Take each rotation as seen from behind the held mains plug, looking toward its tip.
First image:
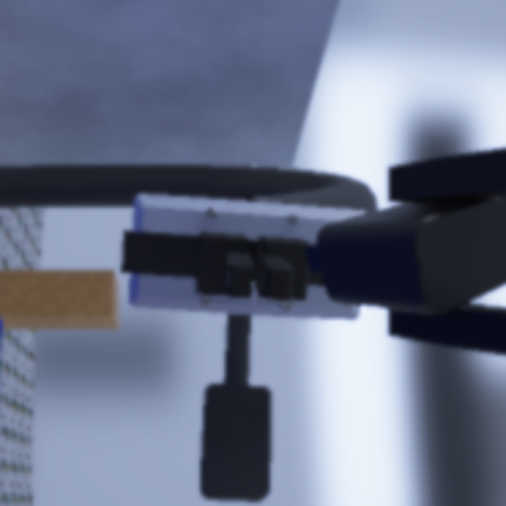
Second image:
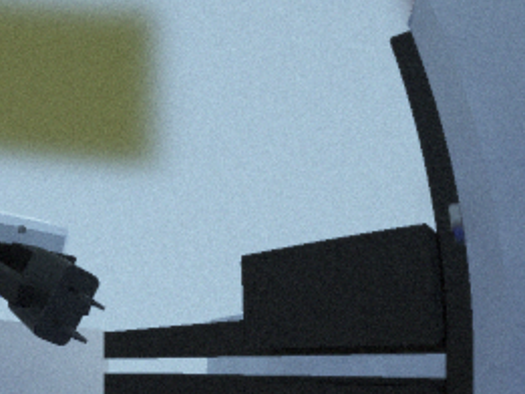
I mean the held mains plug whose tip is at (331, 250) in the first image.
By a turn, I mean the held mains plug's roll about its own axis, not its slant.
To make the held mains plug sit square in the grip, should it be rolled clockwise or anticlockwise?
Clockwise
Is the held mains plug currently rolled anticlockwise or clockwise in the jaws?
Anticlockwise
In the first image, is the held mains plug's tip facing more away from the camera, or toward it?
Away
